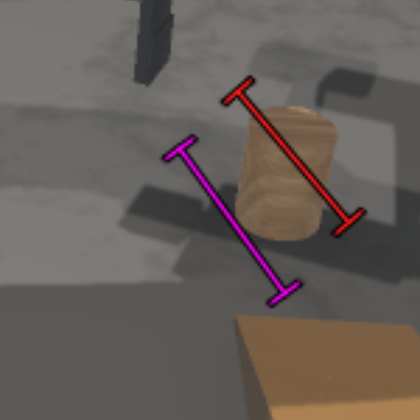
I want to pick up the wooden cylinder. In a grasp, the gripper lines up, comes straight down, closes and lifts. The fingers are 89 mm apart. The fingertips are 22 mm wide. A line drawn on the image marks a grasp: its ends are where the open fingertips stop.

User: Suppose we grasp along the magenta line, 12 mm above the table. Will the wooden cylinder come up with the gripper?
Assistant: No
